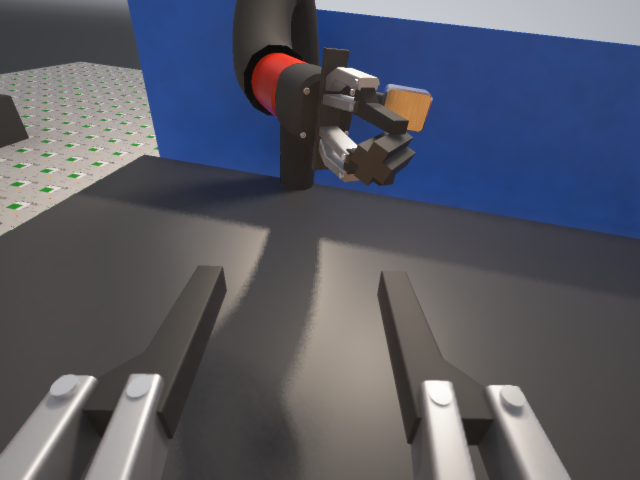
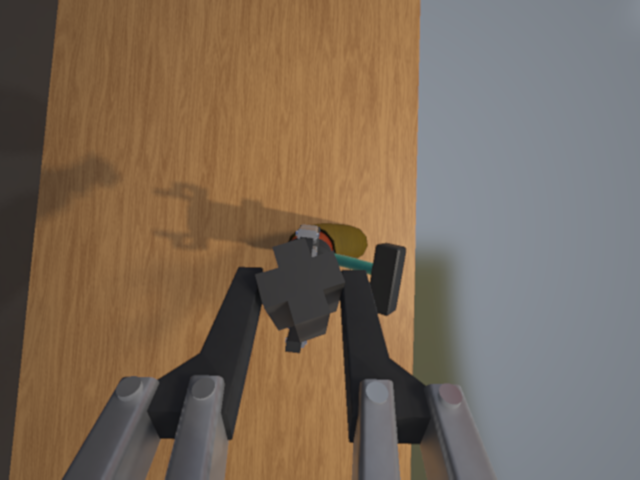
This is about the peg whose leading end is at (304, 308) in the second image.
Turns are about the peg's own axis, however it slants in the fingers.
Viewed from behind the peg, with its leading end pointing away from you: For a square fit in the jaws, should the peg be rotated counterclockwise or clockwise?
clockwise
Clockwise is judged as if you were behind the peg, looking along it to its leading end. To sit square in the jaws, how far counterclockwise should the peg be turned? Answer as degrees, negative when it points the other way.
-20
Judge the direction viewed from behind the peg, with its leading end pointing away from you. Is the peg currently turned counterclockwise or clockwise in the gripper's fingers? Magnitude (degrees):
counterclockwise, 20°
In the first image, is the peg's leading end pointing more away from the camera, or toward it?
toward
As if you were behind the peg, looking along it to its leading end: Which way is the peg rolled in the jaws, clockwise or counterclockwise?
counterclockwise
